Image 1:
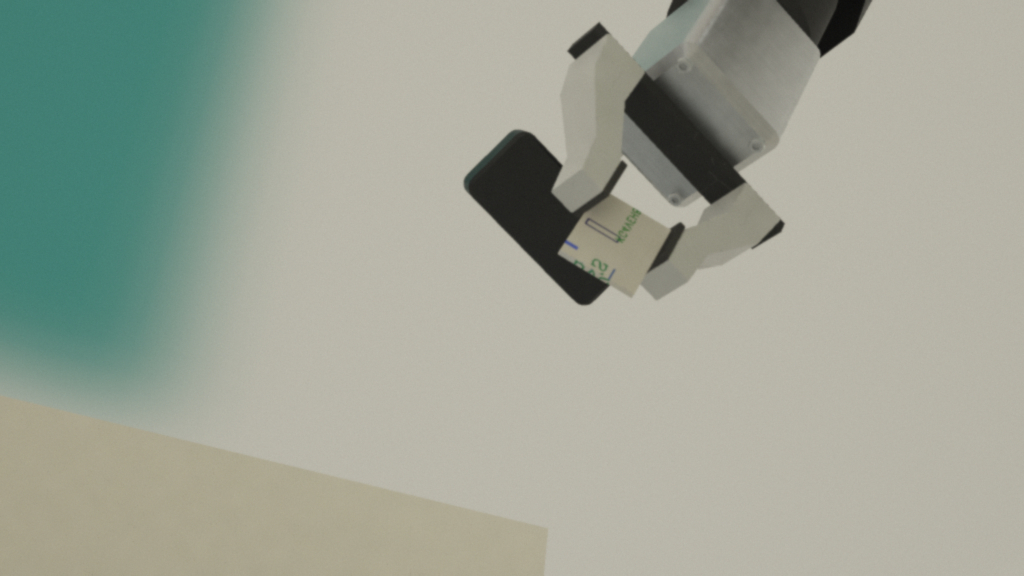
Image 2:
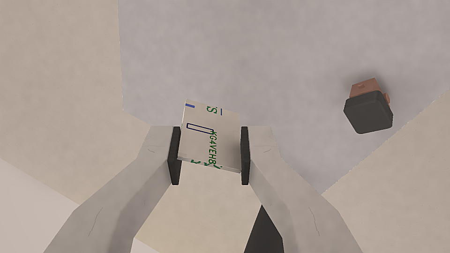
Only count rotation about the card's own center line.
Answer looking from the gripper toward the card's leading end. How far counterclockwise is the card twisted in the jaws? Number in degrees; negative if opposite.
-20
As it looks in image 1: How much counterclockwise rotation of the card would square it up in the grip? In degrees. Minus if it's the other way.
-20
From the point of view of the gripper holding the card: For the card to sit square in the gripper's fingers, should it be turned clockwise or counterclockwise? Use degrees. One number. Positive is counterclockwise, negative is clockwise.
+20
